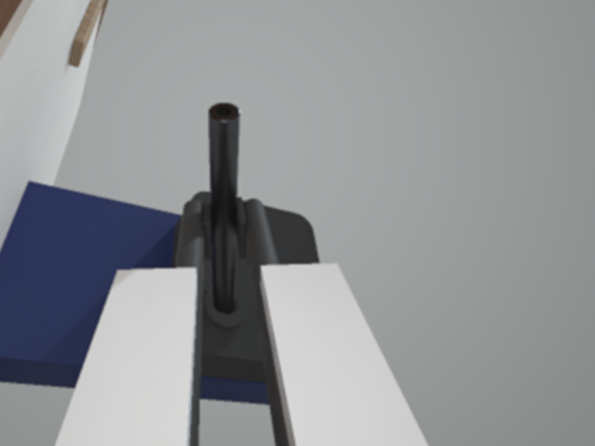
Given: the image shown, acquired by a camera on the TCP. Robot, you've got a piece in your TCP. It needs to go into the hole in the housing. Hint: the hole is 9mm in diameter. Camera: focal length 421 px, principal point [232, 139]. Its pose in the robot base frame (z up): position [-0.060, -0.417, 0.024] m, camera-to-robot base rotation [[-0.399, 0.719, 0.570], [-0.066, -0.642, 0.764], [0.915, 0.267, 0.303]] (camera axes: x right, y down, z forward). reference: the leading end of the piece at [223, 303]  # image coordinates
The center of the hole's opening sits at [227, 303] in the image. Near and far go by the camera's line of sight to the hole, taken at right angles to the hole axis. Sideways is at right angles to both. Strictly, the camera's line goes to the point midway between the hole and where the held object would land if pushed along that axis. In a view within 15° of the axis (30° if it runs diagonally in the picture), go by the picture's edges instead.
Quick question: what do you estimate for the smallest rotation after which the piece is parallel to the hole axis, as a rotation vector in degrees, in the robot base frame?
[-2, 23, 5]

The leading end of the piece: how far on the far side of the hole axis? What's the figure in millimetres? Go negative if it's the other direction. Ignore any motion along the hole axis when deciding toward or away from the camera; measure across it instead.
-6.4

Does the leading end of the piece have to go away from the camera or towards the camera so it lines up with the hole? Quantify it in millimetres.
6.4 mm away

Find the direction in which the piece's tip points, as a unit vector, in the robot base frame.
[0.92, 0.01, 0.39]

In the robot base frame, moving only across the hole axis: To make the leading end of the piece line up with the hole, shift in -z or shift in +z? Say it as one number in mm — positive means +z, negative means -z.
5.1

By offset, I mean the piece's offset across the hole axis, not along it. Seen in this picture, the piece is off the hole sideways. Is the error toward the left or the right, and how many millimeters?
Toward the left, 1.1 mm

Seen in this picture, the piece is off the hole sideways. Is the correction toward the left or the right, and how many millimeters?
Toward the right, 1.1 mm

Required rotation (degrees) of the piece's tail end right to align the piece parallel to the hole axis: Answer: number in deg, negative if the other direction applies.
20

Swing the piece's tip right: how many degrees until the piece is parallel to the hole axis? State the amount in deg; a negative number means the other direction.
-20
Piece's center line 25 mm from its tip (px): [223, 267]
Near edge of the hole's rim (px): [220, 309]
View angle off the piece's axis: 28°
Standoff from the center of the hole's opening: 7.8 mm
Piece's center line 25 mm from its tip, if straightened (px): [250, 274]
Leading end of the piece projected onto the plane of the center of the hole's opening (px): [215, 310]
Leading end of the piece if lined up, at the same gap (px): [234, 295]
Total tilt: 23°
